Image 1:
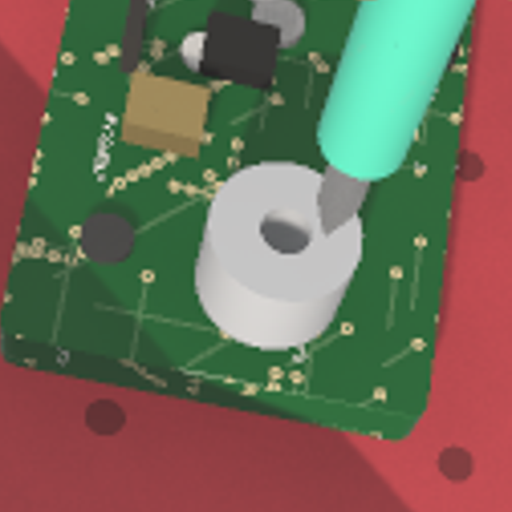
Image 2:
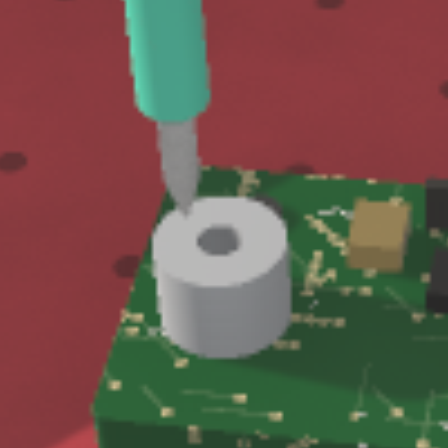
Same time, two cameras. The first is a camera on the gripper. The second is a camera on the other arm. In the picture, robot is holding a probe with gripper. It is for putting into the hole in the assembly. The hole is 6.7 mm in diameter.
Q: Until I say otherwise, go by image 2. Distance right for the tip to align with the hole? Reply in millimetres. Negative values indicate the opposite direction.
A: +4.6

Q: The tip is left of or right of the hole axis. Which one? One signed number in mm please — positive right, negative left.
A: -4.6

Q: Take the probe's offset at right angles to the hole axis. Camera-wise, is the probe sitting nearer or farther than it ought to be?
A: nearer
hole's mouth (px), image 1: (286, 231)
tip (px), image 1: (326, 232)
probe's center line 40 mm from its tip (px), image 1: (401, 41)
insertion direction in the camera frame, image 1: [-0.26, 0.29, 0.92]
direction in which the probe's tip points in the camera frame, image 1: [-0.26, 0.29, 0.92]
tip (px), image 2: (186, 216)
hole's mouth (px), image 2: (219, 240)
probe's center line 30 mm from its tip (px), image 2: (168, 50)
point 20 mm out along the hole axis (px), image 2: (209, 135)
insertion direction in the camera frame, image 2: [0.02, 0.71, 0.70]
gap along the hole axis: 7.9 mm
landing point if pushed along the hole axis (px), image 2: (190, 257)
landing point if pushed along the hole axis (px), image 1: (314, 262)
